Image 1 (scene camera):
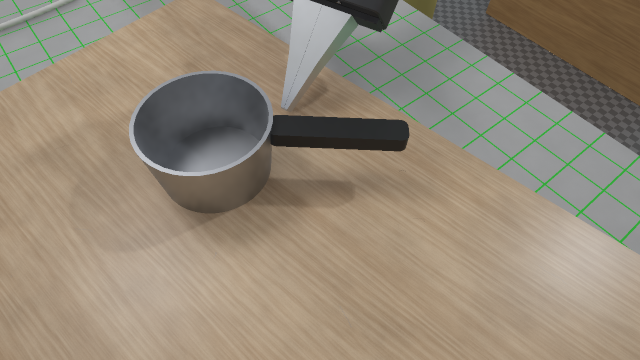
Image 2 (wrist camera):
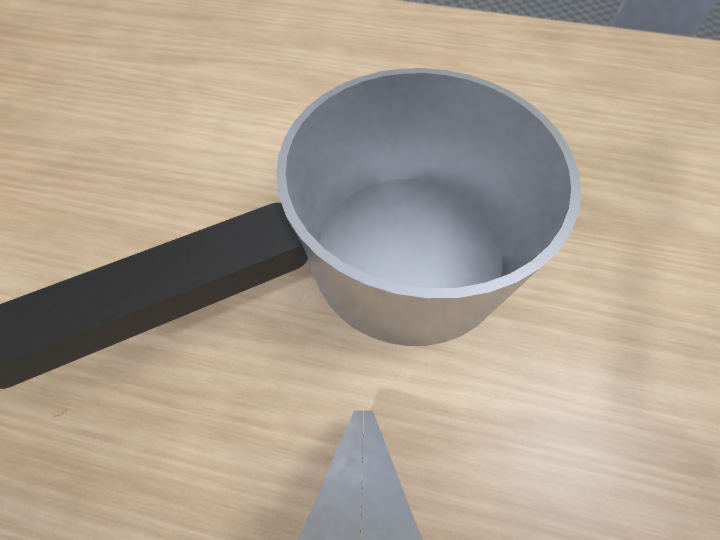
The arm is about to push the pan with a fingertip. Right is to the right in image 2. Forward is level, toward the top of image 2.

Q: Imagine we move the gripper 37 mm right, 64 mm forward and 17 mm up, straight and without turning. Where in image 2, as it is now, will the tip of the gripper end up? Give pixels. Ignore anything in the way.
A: (447, 260)

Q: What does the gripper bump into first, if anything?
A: The pan
